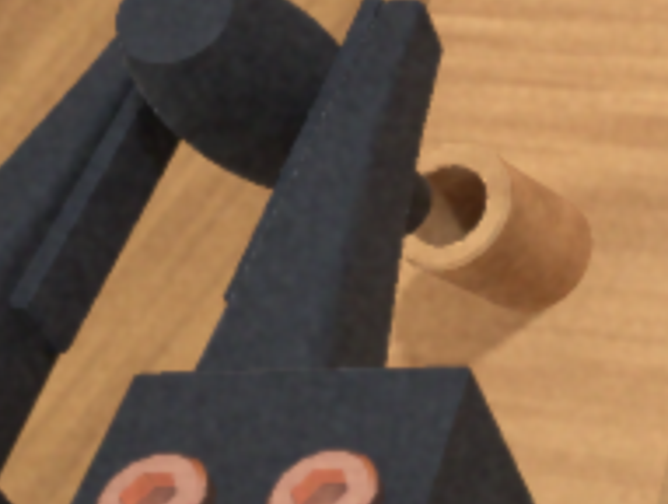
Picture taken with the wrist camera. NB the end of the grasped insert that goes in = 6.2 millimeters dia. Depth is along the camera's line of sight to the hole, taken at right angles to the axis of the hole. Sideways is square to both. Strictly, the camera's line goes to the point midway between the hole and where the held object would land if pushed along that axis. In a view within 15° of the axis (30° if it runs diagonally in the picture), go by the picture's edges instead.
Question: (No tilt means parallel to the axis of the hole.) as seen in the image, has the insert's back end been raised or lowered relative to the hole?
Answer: it's been raised.
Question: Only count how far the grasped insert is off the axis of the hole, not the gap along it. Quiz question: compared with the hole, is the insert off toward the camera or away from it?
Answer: Toward it
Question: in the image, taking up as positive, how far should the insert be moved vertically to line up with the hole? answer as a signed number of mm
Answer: +2.0 mm
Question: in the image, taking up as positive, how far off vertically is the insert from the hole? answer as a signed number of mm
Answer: -2.0 mm
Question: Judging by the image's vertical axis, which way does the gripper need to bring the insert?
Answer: Up
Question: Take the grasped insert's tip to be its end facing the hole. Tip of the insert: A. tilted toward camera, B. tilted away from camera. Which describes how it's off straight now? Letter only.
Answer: B
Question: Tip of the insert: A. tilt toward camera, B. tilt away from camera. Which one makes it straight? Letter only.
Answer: A
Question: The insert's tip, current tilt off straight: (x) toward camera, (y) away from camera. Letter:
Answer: y
